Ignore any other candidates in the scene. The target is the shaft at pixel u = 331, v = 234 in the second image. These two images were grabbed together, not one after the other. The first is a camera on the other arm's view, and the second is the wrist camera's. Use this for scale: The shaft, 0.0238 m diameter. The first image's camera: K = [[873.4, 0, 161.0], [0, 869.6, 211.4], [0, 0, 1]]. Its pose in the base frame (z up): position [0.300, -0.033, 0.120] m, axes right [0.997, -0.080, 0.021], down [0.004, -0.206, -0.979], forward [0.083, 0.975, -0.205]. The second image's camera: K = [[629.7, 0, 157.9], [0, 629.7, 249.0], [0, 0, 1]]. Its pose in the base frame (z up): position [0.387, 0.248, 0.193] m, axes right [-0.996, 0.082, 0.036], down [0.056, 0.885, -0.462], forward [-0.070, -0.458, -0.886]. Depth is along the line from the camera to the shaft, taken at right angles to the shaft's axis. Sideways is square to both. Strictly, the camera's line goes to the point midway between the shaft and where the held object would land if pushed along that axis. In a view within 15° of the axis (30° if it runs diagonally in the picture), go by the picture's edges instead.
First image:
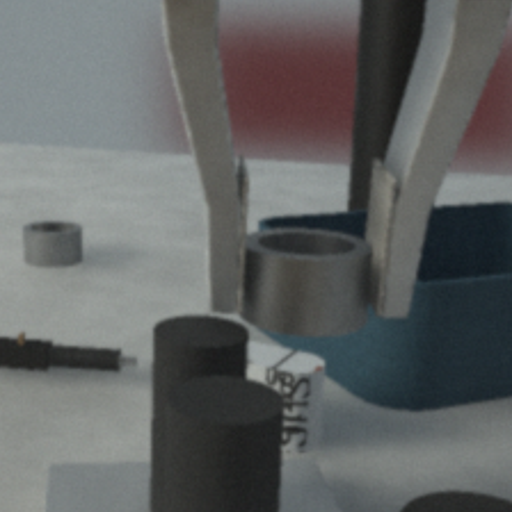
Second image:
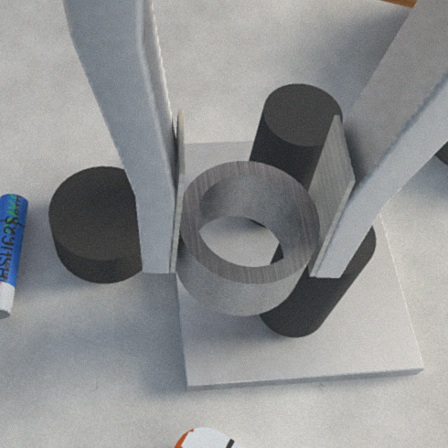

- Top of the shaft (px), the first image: (200, 330)
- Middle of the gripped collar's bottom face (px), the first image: (301, 315)
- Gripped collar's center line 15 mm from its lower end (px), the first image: (305, 259)
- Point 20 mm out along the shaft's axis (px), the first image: (203, 252)
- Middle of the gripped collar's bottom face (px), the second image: (236, 256)
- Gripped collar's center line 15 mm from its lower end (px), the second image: (246, 228)
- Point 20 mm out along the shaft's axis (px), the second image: (355, 193)
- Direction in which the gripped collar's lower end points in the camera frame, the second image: [-0.04, 0.46, 0.89]
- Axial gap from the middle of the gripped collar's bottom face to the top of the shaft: 1.7 mm
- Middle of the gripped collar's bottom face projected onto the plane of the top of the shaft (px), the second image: (235, 259)
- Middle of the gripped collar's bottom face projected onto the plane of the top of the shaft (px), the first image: (301, 321)

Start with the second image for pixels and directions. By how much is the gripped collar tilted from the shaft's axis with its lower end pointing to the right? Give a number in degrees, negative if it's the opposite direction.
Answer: 0

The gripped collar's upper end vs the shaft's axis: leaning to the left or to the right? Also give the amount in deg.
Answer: 0 deg

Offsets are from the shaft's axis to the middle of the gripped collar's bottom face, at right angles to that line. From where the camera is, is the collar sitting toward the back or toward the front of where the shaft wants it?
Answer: front

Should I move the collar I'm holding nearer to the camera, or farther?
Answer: I should move it farther.

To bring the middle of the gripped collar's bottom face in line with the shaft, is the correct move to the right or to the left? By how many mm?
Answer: Right, 19.9 mm

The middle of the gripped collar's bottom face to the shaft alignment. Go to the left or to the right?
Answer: Right

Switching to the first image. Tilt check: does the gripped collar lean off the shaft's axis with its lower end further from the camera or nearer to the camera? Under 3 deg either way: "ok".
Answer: ok

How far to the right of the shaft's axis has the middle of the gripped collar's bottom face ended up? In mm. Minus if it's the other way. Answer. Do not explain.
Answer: 25.2
